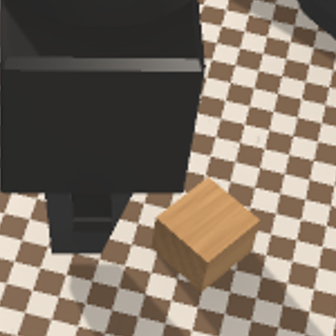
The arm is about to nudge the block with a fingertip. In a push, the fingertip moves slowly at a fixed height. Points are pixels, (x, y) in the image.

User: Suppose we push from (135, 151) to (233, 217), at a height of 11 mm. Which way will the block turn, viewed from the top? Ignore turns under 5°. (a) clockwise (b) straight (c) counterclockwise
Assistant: a
